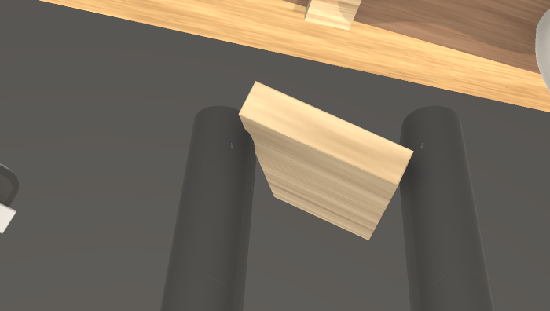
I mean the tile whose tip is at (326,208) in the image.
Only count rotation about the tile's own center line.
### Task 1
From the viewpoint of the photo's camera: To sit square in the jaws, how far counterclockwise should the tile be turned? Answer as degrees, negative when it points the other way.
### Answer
+25
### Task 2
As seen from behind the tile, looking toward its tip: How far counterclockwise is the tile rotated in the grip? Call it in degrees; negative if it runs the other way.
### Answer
-25
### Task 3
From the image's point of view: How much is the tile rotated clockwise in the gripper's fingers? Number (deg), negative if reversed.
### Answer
+25
